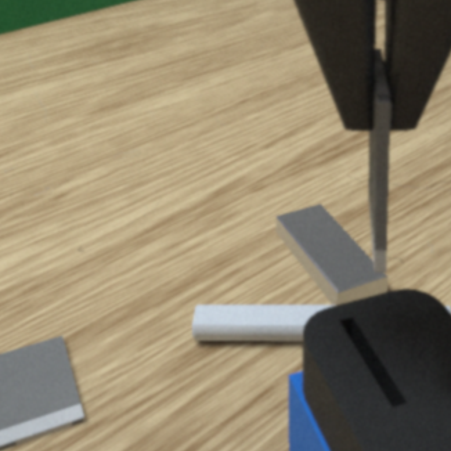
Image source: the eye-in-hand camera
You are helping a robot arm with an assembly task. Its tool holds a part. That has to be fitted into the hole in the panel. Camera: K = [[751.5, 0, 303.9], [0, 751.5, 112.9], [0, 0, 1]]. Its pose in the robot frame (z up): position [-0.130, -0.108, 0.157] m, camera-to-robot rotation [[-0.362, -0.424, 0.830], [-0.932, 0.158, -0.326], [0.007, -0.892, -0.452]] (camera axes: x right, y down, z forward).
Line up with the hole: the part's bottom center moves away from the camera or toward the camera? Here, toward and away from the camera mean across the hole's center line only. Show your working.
Bottom at (376, 233), hole at (370, 358)
Gap along the axis ≈ 30.3 mm
Pushed straight in, it lands at (369, 354)
Its miss has a component of 3.8 px away from the camera
Scale that way ≈ 3.63 px/mm
Offset = 3.8 / 3.63 = 1.0 mm
So: toward
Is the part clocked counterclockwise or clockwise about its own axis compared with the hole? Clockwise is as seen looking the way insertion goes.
clockwise
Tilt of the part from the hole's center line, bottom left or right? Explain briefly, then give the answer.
Bottom at (376, 233)
30 mm back along its center line: (379, 83)
If it were straight, that would be at (385, 86)
The difference has a component of 6.4 px left
At about 5.99 px/mm, that's 6.4 / 5.99 = 1.1 mm
Its back end leans asin(1.1 / 30) = 2° that way, so its bottom points right
So: right
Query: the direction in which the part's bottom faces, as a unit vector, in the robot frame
[-0.04, -0.02, -1.00]
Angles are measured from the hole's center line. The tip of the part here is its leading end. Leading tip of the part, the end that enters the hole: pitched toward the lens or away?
Toward the lens
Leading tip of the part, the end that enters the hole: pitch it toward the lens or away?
Away
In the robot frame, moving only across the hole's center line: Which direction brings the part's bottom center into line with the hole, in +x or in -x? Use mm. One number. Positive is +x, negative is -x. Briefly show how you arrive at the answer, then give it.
Move right ≈ 0.4 mm, along [-0.47, -0.88, 0.00]
Move away from the camera ≈ -1.0 mm, along [0.88, -0.47, 0.00]
x: 0.4 × -0.47 + -1.0 × 0.88 = -1.1 mm
So: -1.1
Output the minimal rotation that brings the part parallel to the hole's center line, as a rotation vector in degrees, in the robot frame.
[1, -2, 0]
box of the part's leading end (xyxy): [368, 199, 386, 272]
